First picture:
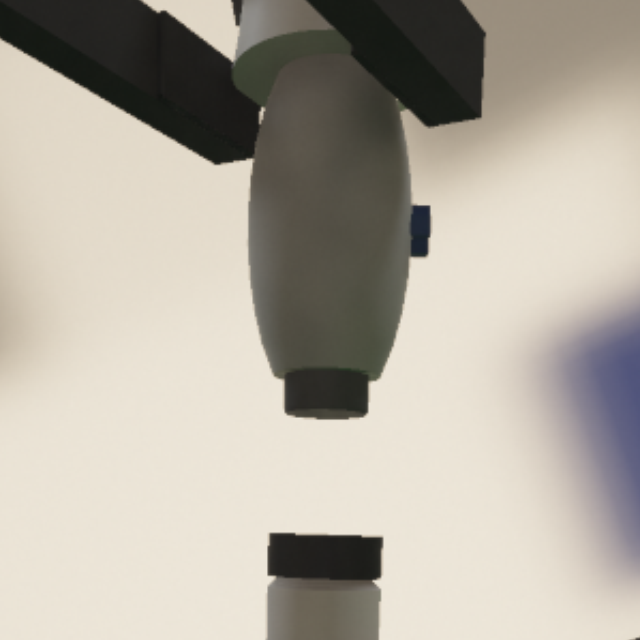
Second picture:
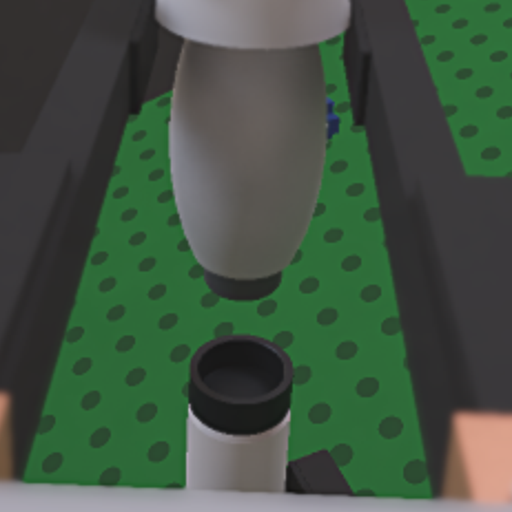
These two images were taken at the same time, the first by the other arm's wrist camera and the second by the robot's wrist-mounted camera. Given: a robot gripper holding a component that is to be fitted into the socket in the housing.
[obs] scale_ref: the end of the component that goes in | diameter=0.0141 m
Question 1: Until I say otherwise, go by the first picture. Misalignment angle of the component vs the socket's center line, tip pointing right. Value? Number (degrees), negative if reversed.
1
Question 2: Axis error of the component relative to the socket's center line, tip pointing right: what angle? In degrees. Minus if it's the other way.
1
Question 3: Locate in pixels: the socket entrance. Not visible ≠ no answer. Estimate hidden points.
(325, 534)
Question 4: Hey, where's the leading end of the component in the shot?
(325, 414)
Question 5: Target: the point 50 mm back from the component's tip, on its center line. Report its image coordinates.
(332, 89)
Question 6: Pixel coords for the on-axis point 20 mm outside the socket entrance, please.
(329, 412)
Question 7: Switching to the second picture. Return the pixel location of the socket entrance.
(241, 367)
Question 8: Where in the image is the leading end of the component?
(242, 278)
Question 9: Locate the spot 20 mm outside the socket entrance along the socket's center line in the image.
(246, 276)
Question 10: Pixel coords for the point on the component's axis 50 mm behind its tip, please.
(252, 18)
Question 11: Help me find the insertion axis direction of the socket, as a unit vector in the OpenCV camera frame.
[-0.06, 0.93, 0.35]
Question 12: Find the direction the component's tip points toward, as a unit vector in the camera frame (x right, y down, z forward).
[-0.04, 0.94, 0.35]
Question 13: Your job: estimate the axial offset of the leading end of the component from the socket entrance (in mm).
19.6 mm
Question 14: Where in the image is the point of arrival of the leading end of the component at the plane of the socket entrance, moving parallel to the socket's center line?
(238, 367)
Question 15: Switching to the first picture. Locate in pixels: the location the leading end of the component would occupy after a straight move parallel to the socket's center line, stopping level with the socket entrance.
(322, 534)
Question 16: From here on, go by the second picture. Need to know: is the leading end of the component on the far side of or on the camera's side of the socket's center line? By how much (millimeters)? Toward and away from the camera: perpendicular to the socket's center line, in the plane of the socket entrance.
camera's side, 0.1 mm
